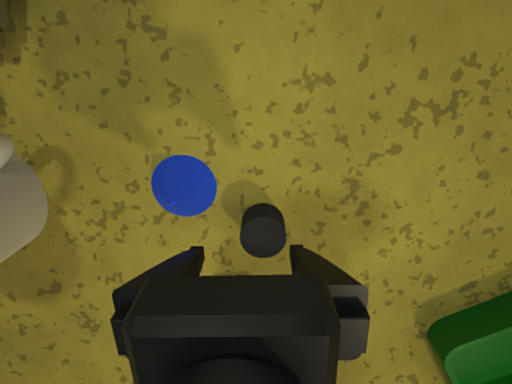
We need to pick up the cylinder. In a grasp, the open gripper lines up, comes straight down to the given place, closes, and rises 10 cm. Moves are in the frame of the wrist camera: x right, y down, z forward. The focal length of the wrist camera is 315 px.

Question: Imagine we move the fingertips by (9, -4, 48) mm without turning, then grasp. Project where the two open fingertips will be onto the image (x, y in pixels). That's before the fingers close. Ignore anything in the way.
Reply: (229, 233) and (295, 232)

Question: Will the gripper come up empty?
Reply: No.

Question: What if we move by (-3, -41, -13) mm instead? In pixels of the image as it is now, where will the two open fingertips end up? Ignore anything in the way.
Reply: (195, 175) and (286, 173)

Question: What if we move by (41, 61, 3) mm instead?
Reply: (280, 362) and (364, 361)

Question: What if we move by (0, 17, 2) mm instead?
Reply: (205, 282) and (289, 281)

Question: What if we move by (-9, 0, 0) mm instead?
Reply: (188, 252) and (273, 251)
